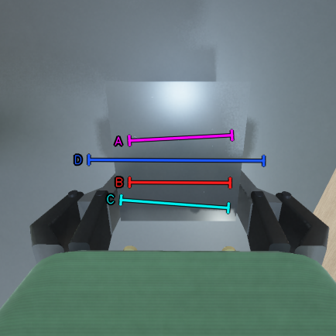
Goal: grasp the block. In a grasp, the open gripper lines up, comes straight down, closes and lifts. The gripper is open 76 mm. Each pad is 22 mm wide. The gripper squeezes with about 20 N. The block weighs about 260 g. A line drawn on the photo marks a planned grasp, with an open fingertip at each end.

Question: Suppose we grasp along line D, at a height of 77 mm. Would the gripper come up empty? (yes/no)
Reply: yes
